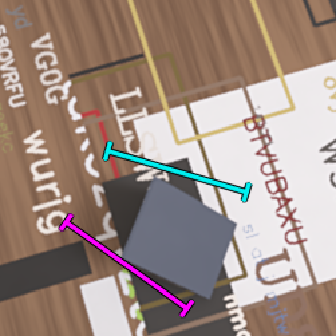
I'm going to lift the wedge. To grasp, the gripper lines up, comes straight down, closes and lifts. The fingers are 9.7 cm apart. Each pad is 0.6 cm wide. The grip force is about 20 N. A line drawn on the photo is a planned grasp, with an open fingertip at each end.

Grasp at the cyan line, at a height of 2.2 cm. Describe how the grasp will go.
The fingers miss it, and close on air.
